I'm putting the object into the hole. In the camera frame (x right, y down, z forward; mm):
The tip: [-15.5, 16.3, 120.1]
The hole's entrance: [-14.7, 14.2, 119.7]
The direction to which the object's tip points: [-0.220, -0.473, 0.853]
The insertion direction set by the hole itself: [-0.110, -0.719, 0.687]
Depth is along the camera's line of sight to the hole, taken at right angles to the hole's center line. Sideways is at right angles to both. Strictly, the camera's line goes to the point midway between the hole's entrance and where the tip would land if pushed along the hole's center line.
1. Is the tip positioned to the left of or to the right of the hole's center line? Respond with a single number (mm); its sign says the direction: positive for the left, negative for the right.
0.8
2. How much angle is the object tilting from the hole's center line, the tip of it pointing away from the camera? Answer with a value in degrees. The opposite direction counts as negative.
17.4
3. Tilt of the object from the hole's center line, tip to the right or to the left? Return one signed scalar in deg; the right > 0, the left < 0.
-5.4
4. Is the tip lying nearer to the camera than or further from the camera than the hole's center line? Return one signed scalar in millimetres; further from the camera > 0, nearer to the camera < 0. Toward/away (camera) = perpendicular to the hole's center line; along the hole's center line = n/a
1.8
